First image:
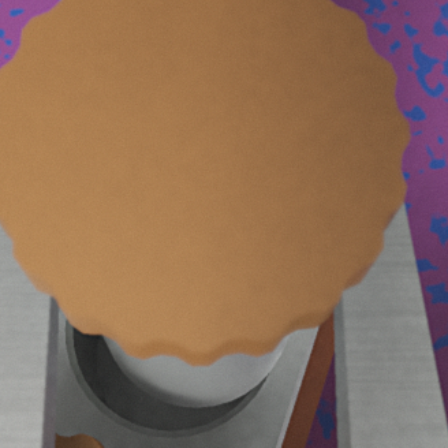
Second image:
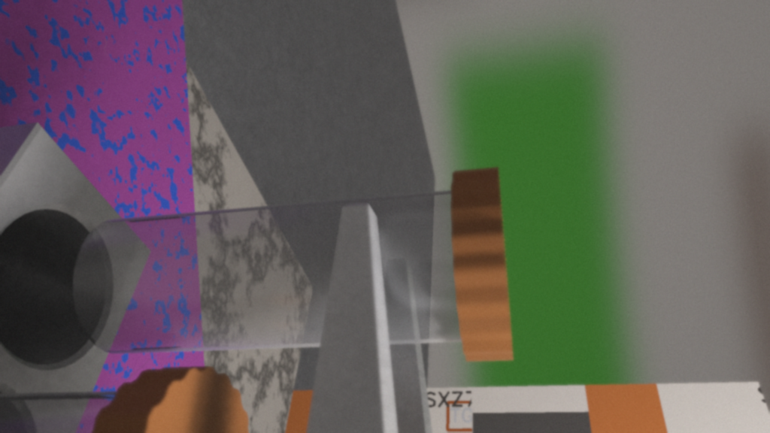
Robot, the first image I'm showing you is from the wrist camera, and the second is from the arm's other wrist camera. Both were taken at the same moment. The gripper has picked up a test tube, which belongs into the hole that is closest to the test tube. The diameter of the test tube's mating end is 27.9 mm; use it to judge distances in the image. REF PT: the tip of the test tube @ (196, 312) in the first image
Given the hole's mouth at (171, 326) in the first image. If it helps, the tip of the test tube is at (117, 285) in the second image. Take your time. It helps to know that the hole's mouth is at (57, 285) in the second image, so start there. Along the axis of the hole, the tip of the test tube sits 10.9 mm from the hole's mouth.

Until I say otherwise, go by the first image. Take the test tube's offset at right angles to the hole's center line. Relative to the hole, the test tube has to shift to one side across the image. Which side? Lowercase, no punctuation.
left

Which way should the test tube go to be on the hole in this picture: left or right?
left

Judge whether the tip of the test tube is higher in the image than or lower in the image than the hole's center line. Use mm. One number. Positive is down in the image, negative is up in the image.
0
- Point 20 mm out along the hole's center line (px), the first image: (165, 303)
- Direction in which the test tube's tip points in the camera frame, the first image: [-0.01, 0.35, 0.94]
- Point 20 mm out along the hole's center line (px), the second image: (143, 279)
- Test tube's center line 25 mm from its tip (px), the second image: (228, 278)
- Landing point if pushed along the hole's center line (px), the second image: (72, 288)
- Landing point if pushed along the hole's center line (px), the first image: (198, 324)
